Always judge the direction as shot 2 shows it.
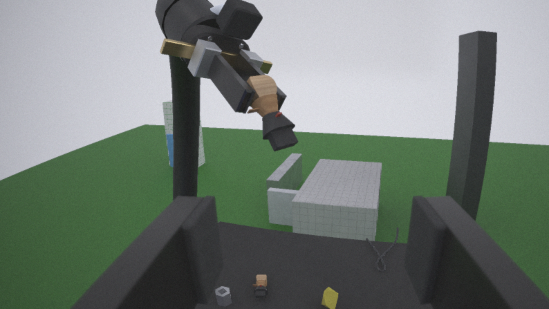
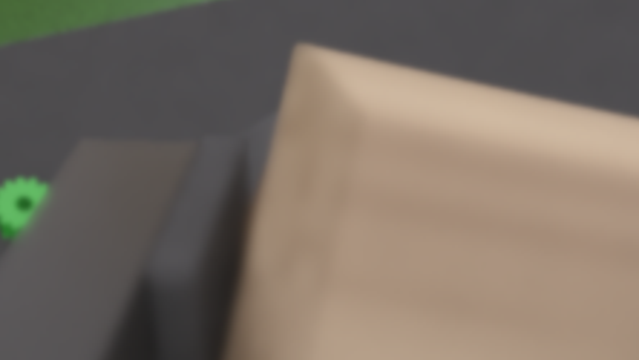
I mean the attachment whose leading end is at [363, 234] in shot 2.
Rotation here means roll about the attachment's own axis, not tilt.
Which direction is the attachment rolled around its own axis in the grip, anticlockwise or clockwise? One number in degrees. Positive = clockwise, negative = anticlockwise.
+12

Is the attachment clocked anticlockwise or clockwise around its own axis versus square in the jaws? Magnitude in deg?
clockwise, 12 deg

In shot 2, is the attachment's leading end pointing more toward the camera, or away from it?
away
